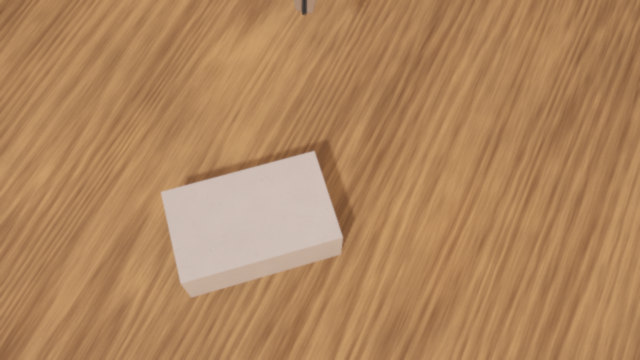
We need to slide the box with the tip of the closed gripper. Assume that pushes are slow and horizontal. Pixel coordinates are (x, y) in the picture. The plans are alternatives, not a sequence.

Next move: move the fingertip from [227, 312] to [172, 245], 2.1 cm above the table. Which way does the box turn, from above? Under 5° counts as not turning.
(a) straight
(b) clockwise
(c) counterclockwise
b

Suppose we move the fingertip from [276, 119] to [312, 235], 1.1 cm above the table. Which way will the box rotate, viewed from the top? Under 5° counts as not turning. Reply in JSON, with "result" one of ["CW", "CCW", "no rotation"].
{"result": "CW"}

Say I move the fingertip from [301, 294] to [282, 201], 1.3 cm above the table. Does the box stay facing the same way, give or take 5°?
No

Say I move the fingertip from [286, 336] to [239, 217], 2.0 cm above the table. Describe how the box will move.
It slides, and turns clockwise by about 20° (seen from above).

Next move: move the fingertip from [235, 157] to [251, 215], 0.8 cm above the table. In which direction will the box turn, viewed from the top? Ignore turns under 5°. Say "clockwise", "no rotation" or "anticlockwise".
no rotation

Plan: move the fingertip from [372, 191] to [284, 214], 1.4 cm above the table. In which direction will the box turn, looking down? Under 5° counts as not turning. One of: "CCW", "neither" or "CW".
neither

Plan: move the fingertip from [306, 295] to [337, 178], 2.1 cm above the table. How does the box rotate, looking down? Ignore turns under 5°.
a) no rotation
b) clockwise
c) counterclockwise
c

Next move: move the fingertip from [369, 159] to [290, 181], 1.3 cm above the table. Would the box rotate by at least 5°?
Yes

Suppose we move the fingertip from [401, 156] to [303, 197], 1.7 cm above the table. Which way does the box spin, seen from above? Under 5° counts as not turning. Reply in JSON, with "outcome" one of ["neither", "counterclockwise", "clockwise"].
{"outcome": "neither"}

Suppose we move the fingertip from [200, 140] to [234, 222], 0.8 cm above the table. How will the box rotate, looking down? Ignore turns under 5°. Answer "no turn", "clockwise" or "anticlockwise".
anticlockwise
